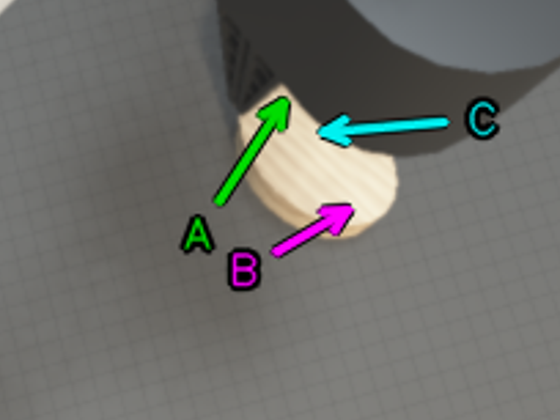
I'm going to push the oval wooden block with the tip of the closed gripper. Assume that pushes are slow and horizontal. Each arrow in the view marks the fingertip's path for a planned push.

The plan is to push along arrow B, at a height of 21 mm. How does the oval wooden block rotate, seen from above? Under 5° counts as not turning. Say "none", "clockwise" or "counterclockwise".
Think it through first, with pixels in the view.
The push goes from (276, 252) to (347, 209).
In the view, it goes mostly right.
The center of mass is at (311, 159).
The push's line passes below the center of mass.
Pushing right, below the center of mass, turns it counterclockwise.
Answer: counterclockwise
